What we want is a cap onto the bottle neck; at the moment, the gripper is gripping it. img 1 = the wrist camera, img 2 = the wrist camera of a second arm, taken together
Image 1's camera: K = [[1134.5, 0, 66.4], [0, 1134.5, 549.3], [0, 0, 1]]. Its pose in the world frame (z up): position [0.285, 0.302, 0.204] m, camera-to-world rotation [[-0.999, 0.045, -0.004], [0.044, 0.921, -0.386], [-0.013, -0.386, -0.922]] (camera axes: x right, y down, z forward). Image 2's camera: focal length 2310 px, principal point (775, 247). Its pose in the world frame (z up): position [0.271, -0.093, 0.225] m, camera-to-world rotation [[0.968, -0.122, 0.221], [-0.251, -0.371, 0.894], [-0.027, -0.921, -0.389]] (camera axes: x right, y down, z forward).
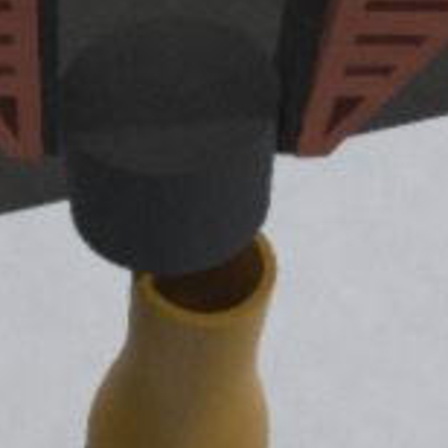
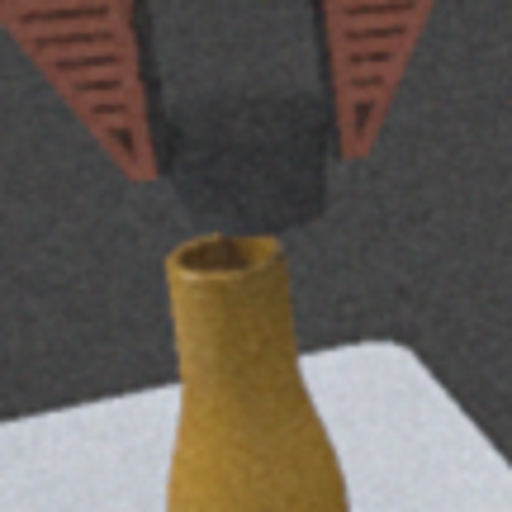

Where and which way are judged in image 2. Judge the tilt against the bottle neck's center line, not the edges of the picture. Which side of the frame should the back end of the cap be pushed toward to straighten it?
Left

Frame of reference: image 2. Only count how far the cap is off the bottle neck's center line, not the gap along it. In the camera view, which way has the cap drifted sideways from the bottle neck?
To the right

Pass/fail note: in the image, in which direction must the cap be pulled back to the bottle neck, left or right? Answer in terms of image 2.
Left

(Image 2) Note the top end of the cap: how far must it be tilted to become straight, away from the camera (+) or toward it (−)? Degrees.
5°

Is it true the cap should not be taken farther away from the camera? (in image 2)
No

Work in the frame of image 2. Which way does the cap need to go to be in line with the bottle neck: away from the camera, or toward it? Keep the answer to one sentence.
It needs to go away from the camera.
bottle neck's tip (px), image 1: (204, 263)
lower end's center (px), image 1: (169, 199)
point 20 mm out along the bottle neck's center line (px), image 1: (224, 137)
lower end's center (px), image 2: (251, 204)
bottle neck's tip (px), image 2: (225, 254)
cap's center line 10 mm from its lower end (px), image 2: (248, 140)
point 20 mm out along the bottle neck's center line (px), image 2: (208, 123)
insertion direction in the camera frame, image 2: [0.03, 0.92, 0.39]
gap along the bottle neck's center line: 8 mm
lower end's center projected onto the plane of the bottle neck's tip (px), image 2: (257, 257)
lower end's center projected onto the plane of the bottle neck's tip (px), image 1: (164, 247)

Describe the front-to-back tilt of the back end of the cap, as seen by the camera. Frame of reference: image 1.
Leaning away from the camera

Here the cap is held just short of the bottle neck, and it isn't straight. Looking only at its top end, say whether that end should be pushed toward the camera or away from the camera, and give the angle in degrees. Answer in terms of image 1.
Toward the camera, 4°
